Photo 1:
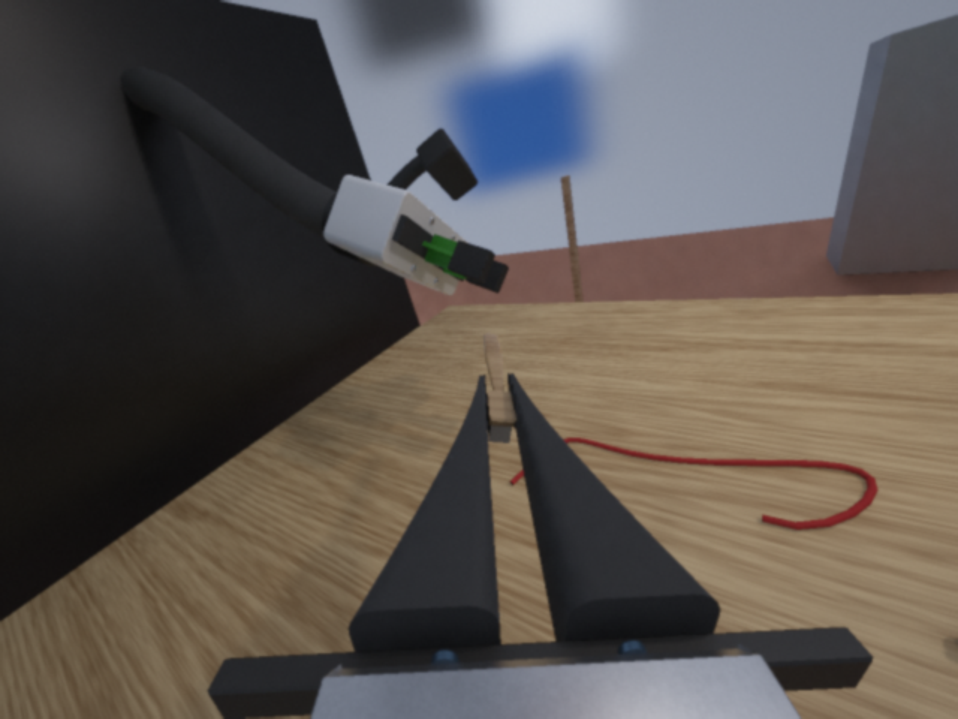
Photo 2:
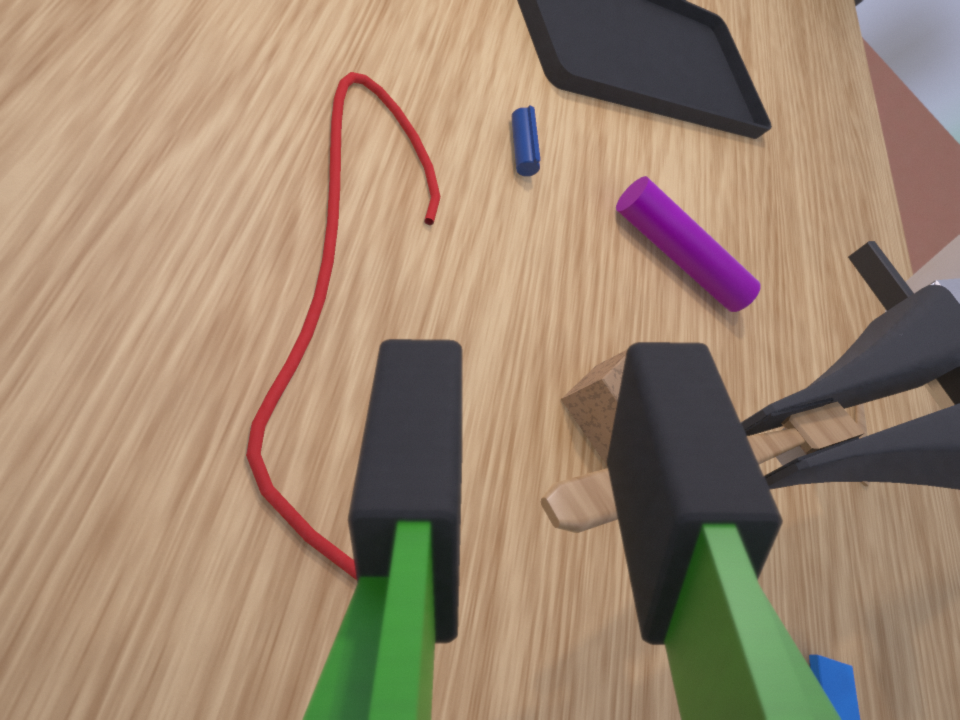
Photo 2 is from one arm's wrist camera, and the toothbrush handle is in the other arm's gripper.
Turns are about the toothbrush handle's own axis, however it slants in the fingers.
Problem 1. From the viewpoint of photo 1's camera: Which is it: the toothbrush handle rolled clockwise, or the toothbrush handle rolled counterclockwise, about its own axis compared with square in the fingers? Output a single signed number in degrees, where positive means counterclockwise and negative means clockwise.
-9
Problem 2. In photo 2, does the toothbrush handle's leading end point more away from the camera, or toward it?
toward
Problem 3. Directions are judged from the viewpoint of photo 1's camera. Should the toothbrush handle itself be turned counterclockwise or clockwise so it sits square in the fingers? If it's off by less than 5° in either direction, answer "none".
counterclockwise
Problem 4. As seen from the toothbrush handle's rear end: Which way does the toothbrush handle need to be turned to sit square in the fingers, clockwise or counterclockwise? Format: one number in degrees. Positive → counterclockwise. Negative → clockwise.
9
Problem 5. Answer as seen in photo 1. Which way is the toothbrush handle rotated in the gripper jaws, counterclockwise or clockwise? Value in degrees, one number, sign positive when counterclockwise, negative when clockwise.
-9
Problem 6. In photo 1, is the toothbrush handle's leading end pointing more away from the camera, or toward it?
away
